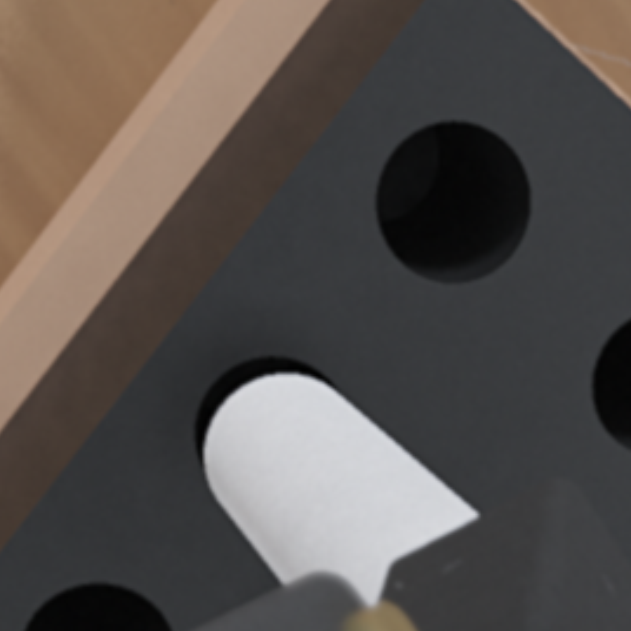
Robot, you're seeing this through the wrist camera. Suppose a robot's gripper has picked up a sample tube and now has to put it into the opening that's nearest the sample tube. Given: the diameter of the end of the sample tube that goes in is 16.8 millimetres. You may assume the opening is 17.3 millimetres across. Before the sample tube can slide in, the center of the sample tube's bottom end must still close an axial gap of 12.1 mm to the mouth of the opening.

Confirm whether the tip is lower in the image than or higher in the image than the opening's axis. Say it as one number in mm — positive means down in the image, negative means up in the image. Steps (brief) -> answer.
Tip at [282, 452], opening at [273, 433]
Gap along the axis ≈ 12.1 mm
Pushed straight in, it lands at [268, 426]
Its miss has a component of 7.8 px up in the image
Scale that way ≈ 8.92 px/mm
Offset = 7.8 / 8.92 = 0.9 mm
Answer: -0.9
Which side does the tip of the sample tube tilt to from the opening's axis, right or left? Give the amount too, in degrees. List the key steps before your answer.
Tip at [282, 452]
30 mm back along its center line: [359, 532]
If it were straight, that would be at [323, 529]
The difference has a component of 35.2 px right
At about 10.84 px/mm, that's 35.2 / 10.84 = 3.2 mm
Its tail end leans asin(3.2 / 30) = 6° that way, so its tip points left
Answer: Left, 6°
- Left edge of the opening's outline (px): [194, 438]
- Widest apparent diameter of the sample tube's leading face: 143 px
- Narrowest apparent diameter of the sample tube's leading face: 137 px
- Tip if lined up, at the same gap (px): [287, 460]
